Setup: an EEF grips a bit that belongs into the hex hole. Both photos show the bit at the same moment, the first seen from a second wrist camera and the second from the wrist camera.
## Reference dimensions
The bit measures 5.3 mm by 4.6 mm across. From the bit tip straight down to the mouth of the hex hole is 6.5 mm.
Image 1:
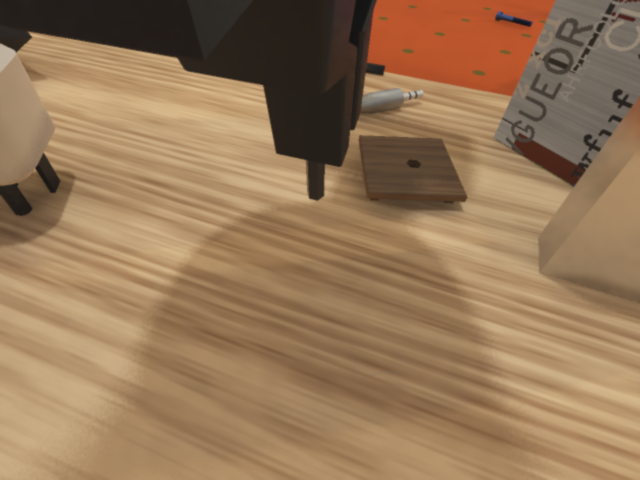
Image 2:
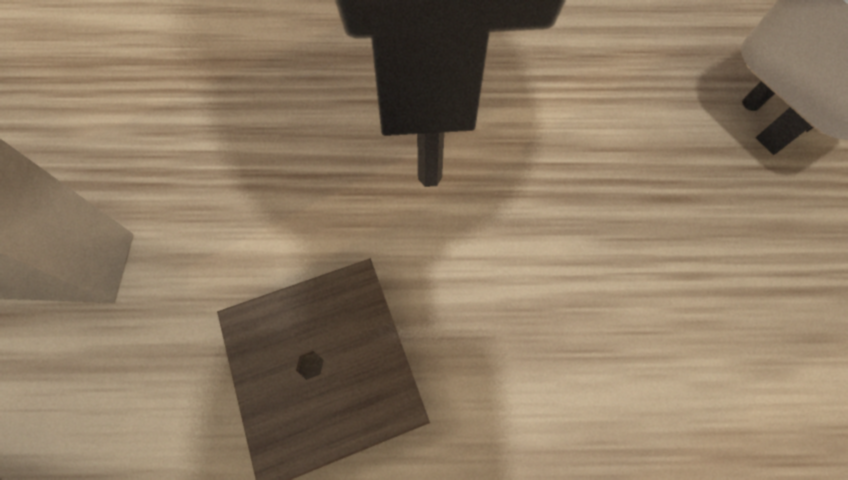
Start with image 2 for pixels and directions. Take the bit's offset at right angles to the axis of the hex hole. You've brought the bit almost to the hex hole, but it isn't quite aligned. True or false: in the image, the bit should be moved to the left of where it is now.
True
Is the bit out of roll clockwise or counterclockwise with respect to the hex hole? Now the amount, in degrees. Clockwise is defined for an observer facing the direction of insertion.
Clockwise, 16.3°
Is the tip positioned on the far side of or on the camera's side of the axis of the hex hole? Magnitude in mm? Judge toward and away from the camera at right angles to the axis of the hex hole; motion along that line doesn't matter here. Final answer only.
Far side, 30.4 mm
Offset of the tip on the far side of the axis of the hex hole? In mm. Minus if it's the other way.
30.4
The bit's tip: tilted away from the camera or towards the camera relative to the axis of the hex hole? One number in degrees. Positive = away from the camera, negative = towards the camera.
-10.7
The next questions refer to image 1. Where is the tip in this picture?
[315, 194]
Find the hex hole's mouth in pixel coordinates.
[413, 163]
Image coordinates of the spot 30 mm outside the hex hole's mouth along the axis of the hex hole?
[438, 80]
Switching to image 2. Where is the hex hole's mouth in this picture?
[309, 365]
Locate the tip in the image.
[430, 179]
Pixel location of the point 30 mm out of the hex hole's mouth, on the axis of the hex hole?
[267, 336]
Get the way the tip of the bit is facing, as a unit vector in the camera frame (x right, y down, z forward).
[0.00, 0.54, 0.84]
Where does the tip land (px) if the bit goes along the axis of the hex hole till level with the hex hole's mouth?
[429, 193]
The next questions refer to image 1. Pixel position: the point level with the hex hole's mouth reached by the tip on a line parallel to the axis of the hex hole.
[314, 211]
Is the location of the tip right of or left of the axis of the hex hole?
Left
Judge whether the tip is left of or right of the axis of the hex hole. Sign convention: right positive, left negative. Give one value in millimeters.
-29.2
